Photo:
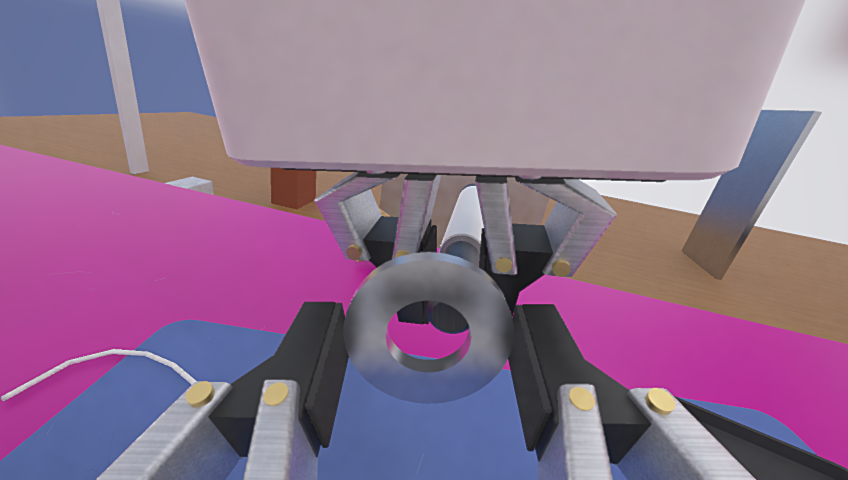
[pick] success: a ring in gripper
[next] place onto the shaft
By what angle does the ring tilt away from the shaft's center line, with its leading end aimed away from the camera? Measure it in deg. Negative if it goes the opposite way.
3
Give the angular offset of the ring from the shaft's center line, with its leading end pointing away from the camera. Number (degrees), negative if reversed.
3
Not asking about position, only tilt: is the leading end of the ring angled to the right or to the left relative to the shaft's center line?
left
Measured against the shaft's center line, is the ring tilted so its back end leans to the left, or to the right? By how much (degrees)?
right, 9 degrees
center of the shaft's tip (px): (449, 316)
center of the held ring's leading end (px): (428, 326)
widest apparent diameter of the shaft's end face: 38 px
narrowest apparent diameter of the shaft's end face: 31 px
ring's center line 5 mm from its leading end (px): (428, 337)
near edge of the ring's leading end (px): (444, 253)
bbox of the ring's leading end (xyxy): [348, 252, 509, 389]
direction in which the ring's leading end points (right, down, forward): [0.02, -0.34, 0.94]
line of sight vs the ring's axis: 34 degrees
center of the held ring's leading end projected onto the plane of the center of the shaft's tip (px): (432, 313)
